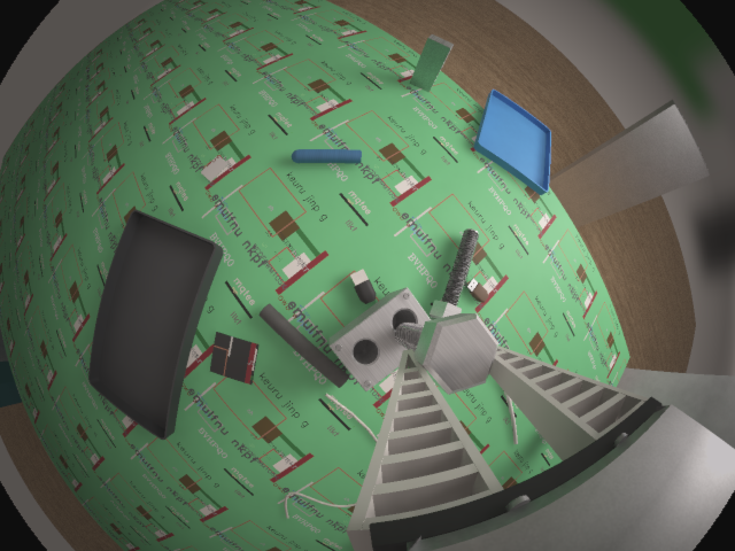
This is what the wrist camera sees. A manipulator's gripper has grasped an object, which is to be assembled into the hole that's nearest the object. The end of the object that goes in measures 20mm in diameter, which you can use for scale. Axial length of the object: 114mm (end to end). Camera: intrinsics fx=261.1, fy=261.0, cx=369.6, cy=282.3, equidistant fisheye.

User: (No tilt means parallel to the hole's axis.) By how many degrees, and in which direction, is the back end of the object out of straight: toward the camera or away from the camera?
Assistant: 4°, toward the camera

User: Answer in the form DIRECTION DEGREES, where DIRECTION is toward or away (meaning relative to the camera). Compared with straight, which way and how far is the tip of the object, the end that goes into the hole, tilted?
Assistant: away 4

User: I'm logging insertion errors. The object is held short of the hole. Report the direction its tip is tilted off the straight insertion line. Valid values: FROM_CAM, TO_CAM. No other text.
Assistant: FROM_CAM

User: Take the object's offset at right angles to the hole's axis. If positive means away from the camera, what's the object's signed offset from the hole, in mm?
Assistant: +2.4 mm

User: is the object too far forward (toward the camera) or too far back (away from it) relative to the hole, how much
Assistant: too far back, 2.4 mm

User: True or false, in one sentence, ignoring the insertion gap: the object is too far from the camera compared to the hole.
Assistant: True, it is too far from the camera.

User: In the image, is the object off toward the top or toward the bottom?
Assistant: Bottom
